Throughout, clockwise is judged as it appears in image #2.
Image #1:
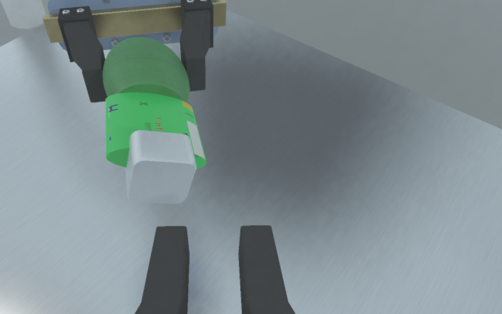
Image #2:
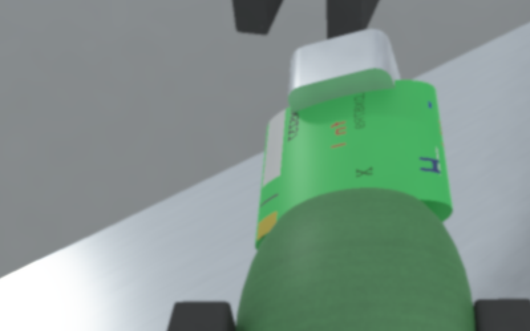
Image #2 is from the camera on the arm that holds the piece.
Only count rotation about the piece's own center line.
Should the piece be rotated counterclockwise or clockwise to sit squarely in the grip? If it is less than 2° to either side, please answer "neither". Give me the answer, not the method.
clockwise
